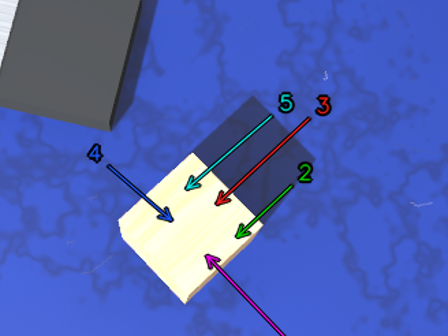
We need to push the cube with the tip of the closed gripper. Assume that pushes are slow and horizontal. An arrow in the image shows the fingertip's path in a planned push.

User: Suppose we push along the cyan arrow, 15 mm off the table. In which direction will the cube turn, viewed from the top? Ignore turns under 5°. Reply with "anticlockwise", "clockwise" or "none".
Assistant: anticlockwise
